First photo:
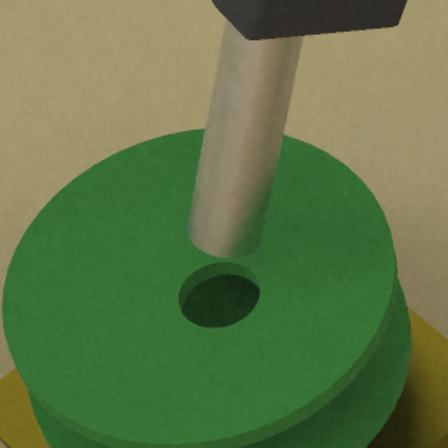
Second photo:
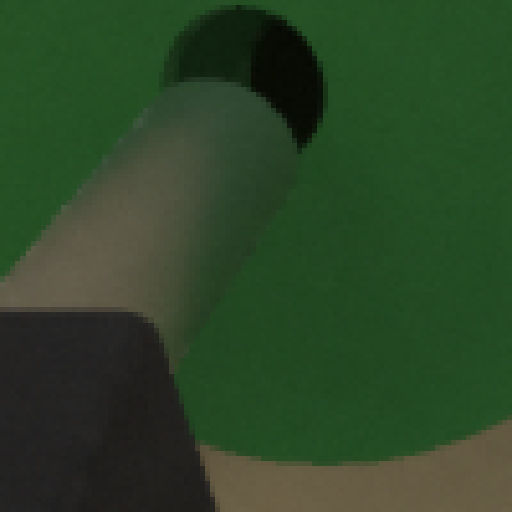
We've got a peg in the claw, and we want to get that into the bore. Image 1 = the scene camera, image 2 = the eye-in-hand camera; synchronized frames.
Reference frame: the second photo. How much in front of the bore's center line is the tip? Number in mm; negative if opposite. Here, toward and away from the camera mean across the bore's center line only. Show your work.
The second photo: tip at [220, 151], bore at [243, 89]
The first photo: tip at [224, 233], bore at [219, 294]
Let g be the gap along the axis, d the offset away from the second photo's camera, and s the offset downward in the second photo
s ≈ 3.9 mm
In the second photo it looks 2.0 mm out along the axis: 0.33 g + 0.94 d - 0.03 s = 2.0
In the first photo it looks 7.8 mm out along the axis: 0.63 g - 0.69 d + 0.34 s = 7.8
Solving: g = 9.2 mm, d = -1.0 mm
Answer: 1.0
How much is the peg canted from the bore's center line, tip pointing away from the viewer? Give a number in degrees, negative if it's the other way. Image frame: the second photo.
-3
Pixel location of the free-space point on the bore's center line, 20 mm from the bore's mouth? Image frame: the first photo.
[192, 204]
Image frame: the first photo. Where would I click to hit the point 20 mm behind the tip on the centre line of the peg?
[246, 119]
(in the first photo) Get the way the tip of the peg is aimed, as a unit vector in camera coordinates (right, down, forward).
[-0.17, 0.74, 0.65]
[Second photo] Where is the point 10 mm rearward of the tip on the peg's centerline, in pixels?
[169, 219]
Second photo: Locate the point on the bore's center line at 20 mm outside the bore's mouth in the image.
[131, 99]
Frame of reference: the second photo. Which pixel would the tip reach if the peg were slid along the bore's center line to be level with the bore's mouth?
[266, 143]
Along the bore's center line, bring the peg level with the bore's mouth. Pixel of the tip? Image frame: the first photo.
[236, 274]
